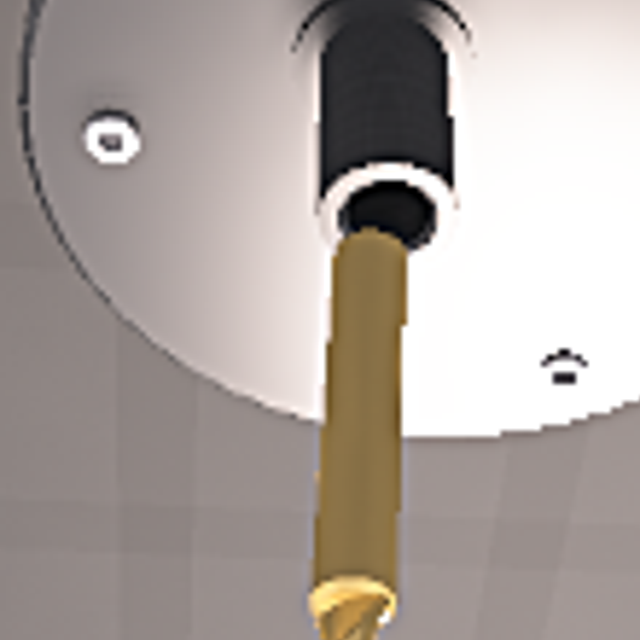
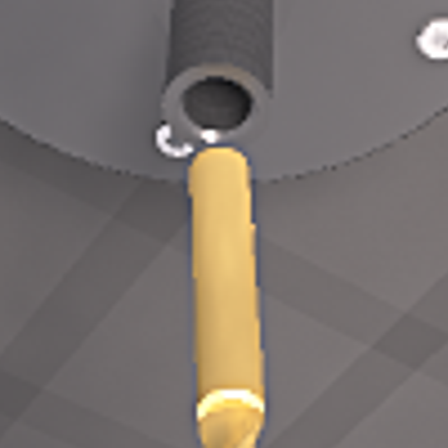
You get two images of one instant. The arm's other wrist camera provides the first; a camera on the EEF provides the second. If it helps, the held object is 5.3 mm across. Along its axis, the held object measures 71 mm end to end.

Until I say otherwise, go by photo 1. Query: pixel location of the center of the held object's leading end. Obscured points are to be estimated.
(370, 253)
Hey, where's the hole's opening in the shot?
(388, 219)
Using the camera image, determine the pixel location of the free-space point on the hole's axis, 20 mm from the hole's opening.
(395, 411)
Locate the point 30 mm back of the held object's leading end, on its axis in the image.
(354, 585)
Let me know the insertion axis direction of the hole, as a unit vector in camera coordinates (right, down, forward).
[-0.03, -0.72, 0.69]
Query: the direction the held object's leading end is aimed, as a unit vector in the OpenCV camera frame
[0.02, -0.75, 0.66]
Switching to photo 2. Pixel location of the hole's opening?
(217, 109)
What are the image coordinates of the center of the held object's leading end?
(219, 166)
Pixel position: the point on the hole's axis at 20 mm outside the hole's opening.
(209, 248)
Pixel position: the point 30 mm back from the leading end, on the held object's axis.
(230, 399)
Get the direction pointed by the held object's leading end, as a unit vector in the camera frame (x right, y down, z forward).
[-0.07, -0.68, 0.73]
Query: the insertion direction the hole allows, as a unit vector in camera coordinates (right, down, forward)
[-0.01, -0.69, 0.72]
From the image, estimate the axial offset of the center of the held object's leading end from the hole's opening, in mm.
6 mm
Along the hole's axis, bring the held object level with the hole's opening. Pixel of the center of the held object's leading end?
(221, 128)
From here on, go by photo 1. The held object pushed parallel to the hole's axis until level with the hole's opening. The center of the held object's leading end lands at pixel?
(369, 200)
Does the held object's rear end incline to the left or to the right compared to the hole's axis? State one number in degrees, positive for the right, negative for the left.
-3
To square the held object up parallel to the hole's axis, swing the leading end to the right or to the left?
Left
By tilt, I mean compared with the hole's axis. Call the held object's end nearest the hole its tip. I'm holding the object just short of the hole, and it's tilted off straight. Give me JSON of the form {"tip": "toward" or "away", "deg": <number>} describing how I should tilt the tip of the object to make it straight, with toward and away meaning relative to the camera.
{"tip": "away", "deg": 2}
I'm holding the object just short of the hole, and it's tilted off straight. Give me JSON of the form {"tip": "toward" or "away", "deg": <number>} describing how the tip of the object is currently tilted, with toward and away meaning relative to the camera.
{"tip": "toward", "deg": 2}
